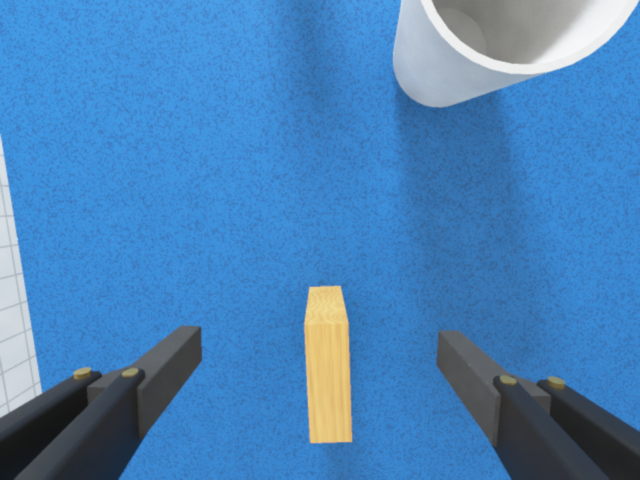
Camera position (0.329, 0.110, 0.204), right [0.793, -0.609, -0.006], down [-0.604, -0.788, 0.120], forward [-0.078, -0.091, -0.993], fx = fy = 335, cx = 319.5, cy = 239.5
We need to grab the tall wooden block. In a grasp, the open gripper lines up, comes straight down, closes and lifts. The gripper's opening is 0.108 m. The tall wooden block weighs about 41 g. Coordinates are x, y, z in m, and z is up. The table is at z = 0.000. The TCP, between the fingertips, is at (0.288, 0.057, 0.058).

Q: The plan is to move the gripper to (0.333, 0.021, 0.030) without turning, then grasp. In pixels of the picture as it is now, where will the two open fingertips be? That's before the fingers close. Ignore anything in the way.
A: (327, 324) and (527, 328)

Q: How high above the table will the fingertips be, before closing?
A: 0.030 m

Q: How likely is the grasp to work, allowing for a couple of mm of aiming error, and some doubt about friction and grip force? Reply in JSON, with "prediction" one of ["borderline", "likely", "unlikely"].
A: {"prediction": "unlikely"}

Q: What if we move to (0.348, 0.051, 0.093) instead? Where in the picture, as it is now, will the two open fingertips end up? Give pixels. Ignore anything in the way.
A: (312, 299) and (630, 305)

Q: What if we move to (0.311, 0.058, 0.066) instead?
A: (235, 318) and (488, 322)

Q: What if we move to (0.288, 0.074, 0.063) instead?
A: (174, 320) and (419, 325)
